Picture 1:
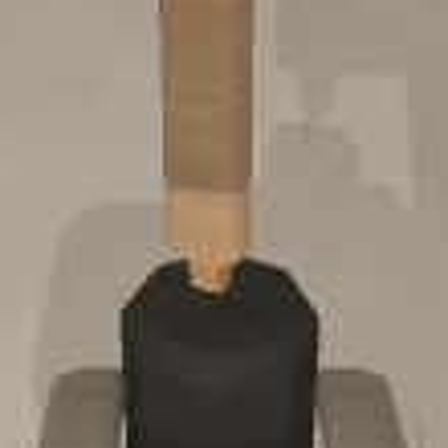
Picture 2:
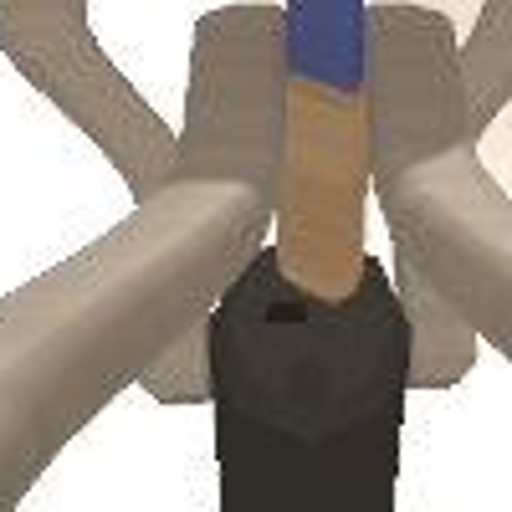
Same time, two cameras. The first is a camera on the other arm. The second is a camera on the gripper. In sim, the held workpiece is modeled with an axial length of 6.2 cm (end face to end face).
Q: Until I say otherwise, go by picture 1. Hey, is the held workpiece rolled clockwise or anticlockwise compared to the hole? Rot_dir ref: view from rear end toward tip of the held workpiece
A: clockwise
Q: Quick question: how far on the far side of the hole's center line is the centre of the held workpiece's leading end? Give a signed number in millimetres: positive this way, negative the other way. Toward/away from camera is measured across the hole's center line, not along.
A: -0.6
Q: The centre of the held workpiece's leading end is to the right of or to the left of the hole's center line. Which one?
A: left
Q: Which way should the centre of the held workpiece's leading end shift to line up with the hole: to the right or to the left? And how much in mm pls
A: 3.3 mm right
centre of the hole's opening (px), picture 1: (241, 304)
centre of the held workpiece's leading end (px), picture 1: (208, 284)
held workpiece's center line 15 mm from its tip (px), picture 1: (207, 152)
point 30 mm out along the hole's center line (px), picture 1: (244, 28)
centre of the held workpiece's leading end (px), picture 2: (320, 290)
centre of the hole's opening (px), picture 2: (286, 312)
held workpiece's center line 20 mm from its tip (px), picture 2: (322, 171)
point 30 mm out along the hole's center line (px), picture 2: (284, 131)
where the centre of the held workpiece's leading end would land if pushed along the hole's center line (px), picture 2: (319, 305)
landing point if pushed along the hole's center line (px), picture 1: (208, 308)
